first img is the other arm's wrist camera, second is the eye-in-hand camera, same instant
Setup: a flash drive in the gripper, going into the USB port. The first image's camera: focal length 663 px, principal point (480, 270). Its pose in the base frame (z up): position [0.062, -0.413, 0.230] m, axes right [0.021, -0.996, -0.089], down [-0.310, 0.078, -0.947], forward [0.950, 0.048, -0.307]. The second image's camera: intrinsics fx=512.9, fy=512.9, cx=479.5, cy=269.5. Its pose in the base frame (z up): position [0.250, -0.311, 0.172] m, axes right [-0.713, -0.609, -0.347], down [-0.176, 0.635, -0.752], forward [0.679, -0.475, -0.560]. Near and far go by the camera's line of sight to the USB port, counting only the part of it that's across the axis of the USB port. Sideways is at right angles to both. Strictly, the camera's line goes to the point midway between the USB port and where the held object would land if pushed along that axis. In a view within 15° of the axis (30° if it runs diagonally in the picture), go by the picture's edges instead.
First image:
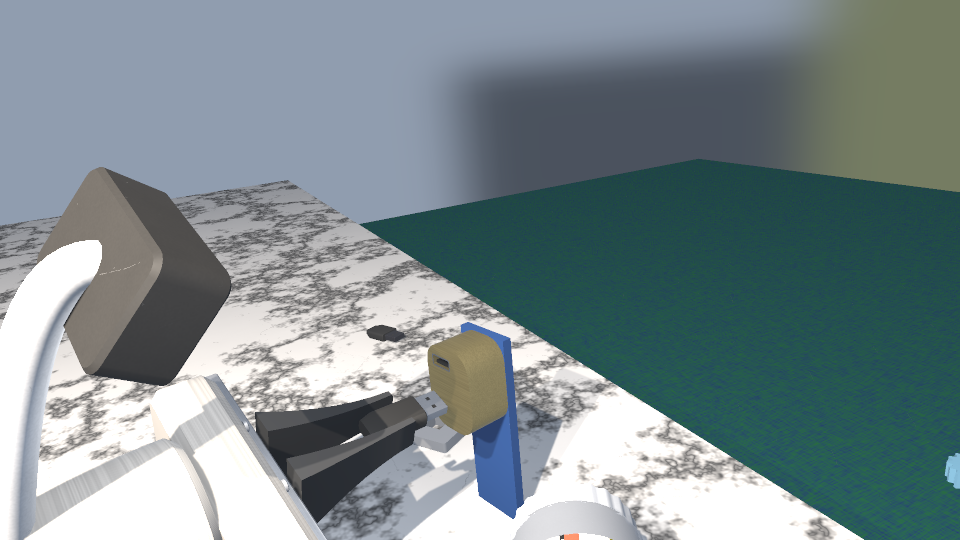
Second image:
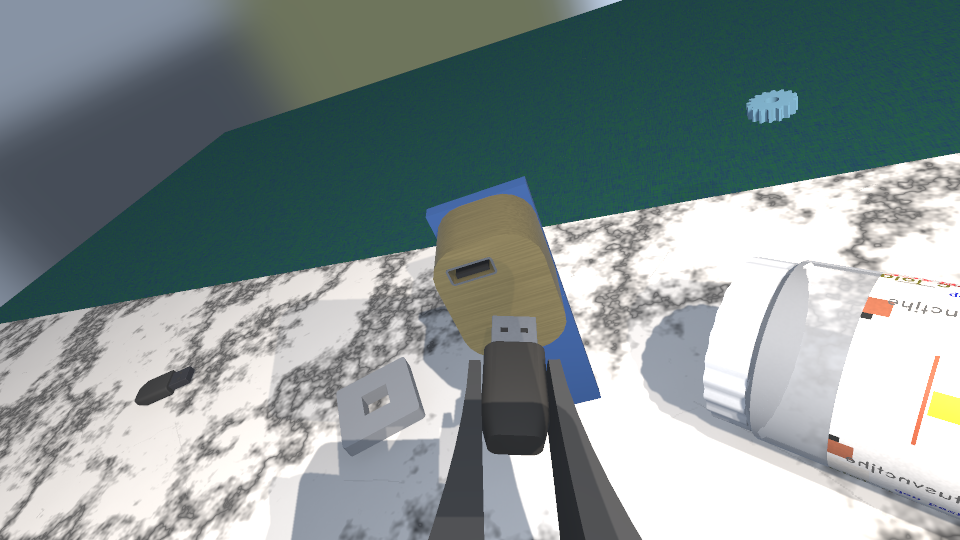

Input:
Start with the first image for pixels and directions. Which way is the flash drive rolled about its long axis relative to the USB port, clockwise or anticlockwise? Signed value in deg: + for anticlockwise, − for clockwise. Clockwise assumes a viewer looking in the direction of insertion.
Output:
-20

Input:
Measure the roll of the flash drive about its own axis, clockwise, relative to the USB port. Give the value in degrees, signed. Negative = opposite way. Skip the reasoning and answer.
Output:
20
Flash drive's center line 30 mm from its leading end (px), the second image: (514, 410)
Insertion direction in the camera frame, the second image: [-0.01, -0.59, 0.80]
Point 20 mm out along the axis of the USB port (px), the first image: (406, 377)
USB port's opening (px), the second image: (471, 271)
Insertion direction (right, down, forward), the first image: [0.76, -0.26, 0.59]
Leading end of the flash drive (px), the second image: (513, 321)
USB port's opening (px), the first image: (440, 362)
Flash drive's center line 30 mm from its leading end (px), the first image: (384, 425)
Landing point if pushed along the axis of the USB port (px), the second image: (512, 304)
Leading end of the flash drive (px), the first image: (440, 401)

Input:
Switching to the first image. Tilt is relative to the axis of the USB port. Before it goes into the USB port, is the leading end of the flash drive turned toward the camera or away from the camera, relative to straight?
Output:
toward
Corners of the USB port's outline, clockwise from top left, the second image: (447, 271), (489, 258), (495, 271), (454, 284)
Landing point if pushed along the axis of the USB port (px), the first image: (452, 395)
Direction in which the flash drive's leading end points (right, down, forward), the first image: [0.80, -0.24, 0.55]

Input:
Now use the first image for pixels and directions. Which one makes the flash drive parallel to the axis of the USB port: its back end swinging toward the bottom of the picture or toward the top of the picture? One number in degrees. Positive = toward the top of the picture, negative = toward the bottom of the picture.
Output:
-2

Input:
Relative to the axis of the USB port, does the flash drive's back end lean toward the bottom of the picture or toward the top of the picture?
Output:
Up
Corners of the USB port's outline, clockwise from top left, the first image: (432, 354), (448, 361), (449, 370), (433, 363)

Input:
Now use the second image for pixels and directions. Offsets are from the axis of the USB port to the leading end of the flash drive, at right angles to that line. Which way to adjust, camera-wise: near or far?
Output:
Near.

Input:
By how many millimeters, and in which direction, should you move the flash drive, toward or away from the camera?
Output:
12.5 mm toward the camera
